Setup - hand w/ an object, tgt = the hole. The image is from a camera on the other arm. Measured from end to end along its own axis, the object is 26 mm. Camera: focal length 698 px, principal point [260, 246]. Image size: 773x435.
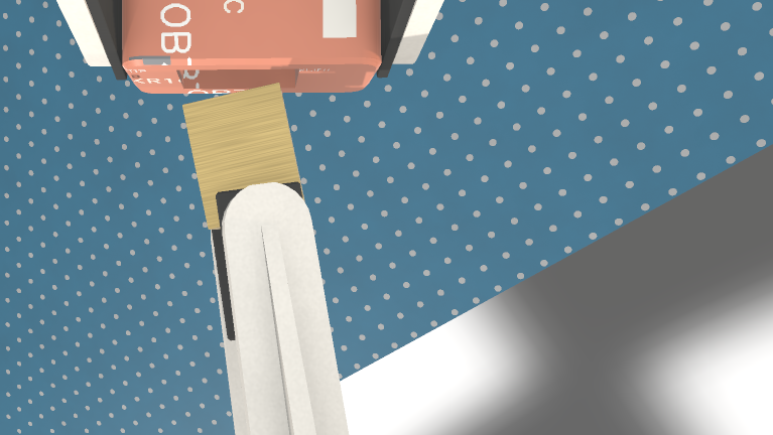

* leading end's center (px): [233, 98]
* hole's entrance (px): [238, 79]
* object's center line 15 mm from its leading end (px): [248, 168]
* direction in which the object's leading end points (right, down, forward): [-0.21, -0.98, 0.00]
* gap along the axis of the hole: 3.5 mm
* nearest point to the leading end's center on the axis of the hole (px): [238, 96]
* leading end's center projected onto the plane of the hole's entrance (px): [233, 82]
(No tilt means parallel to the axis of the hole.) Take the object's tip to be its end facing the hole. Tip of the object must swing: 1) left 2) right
2
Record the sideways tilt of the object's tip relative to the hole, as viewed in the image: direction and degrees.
Left, 11.3°
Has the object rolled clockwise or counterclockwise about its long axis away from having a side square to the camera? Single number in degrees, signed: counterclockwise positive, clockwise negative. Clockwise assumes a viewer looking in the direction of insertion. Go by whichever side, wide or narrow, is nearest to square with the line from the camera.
+4.7
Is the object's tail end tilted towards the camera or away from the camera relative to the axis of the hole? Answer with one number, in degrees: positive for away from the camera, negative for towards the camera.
+0.9
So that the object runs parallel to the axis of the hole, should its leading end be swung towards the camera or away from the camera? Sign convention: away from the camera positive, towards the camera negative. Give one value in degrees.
+0.9
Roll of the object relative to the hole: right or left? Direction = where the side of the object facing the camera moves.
left
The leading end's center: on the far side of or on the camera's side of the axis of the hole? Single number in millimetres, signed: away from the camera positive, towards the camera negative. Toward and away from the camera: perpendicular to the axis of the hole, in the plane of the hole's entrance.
+2.1
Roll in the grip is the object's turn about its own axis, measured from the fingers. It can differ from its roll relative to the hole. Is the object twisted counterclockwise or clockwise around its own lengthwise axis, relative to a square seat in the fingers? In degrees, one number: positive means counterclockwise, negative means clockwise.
+14.8
